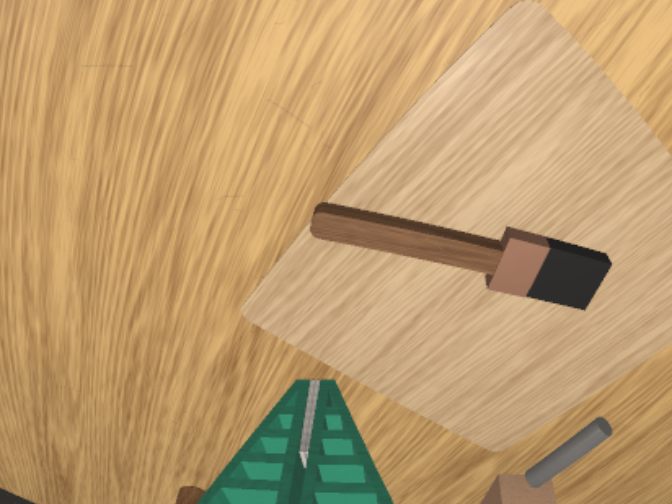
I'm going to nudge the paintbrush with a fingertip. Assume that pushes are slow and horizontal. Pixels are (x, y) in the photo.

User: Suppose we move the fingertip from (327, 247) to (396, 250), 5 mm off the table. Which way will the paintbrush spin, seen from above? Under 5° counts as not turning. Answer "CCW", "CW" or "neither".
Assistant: neither
